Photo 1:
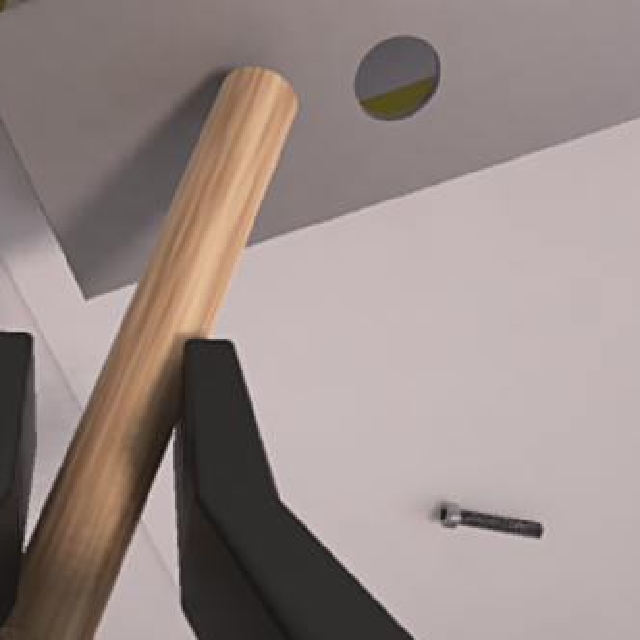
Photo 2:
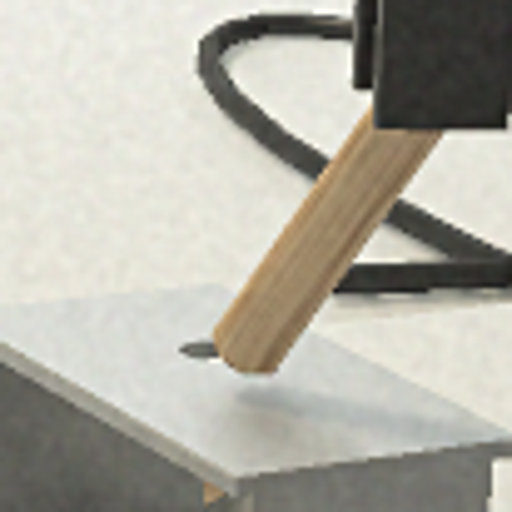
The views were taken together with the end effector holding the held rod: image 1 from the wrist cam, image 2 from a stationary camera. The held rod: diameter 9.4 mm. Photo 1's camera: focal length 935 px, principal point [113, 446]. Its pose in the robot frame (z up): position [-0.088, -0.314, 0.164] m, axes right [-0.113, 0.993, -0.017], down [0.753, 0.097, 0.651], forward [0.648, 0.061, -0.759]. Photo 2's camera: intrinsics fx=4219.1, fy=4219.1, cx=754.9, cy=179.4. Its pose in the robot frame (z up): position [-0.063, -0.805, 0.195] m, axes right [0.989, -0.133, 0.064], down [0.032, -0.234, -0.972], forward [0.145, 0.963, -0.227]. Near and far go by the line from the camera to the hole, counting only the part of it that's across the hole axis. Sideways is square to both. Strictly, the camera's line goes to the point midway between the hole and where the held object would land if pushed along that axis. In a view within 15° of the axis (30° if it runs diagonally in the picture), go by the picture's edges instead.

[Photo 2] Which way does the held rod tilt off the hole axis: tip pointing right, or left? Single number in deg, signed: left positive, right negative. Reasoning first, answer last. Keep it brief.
Tip at [239, 357]
30 mm back along its center line: [363, 182]
If it were straight, that would be at [248, 123]
The difference has a component of 116.0 px right
At about 8.18 px/mm, that's 116.0 / 8.18 = 14.2 mm
Its tail end leans asin(14.2 / 30) = 28° that way, so its tip points left
Final answer: 28
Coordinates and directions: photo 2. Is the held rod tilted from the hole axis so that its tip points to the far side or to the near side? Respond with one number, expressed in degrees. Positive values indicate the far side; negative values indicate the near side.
18
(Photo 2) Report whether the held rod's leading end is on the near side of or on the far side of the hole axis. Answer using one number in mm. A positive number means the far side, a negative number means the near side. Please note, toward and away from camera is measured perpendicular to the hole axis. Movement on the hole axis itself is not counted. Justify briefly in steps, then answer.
Photo 2: tip at [239, 357], hole at [221, 351]
Photo 1: tip at [262, 90], hole at [396, 79]
Let g be the gap along the axis, d the offset away from photo 2's camera, and s the offset to the right in photo 2
s ≈ 2.3 mm
In photo 2 it looks -0.7 mm out along the axis: 0.96 g + 0.27 d = -0.7
In photo 1 it looks -13.3 mm across the axis (right is positive): 0.68 d - 0.73 s = -13.3
Solving: g = 4.1 mm, d = -17.1 mm
Final answer: -17.1
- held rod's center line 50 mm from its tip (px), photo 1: [117, 449]
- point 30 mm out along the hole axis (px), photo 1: [461, 185]
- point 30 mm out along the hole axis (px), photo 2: [229, 124]
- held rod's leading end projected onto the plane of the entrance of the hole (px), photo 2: [238, 388]
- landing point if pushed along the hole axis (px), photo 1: [258, 78]
